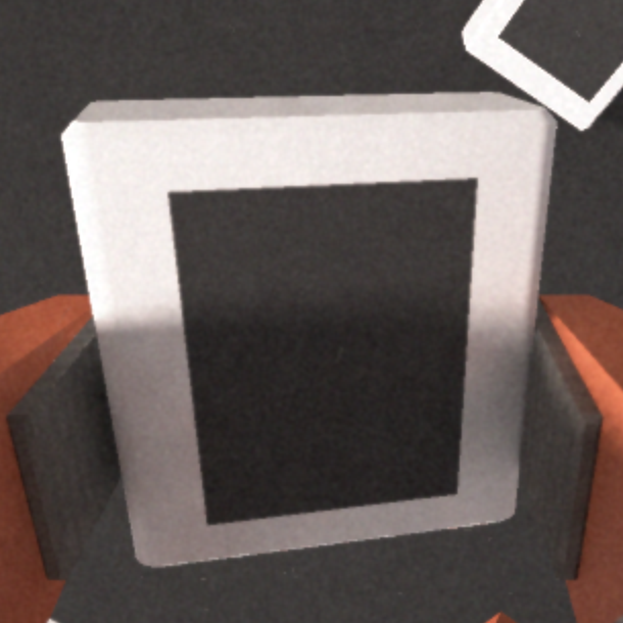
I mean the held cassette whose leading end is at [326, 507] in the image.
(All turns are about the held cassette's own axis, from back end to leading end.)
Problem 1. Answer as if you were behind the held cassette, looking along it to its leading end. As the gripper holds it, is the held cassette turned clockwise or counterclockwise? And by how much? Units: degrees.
counterclockwise, 12 deg

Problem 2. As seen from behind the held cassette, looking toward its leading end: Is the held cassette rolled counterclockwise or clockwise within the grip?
counterclockwise

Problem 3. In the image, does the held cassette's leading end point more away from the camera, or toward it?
away

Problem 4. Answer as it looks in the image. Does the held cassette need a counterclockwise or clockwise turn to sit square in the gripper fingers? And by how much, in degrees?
clockwise, 12 deg
